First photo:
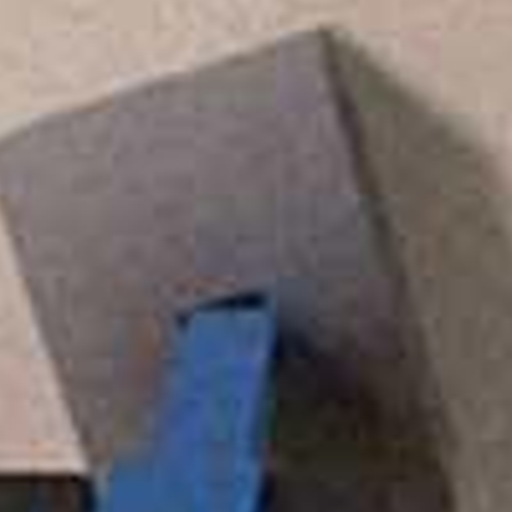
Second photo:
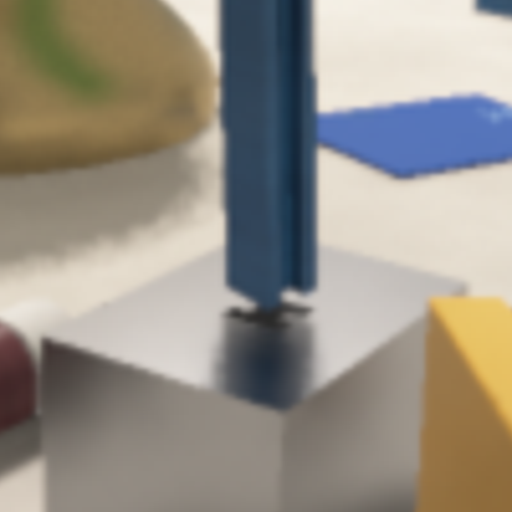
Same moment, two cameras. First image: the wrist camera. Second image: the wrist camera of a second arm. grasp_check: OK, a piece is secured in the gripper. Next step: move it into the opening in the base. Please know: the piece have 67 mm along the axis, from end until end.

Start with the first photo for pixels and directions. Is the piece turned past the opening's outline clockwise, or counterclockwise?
clockwise
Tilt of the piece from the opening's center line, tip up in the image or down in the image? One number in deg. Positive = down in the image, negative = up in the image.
-6
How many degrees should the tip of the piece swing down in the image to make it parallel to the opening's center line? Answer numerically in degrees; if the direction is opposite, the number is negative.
6
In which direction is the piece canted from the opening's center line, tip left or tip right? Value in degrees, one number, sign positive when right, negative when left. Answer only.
-2
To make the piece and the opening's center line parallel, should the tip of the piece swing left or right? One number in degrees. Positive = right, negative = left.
2
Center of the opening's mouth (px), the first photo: (232, 343)
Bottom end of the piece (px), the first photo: (232, 348)
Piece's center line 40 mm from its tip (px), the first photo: (196, 495)
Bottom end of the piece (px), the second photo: (271, 291)
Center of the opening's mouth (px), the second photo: (268, 311)
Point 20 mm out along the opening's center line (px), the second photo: (277, 145)
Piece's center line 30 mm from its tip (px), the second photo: (267, 41)
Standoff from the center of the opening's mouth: 2.6 mm
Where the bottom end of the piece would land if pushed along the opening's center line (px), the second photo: (270, 312)
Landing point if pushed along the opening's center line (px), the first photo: (234, 343)
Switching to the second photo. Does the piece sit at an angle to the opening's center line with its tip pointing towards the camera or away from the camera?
Away
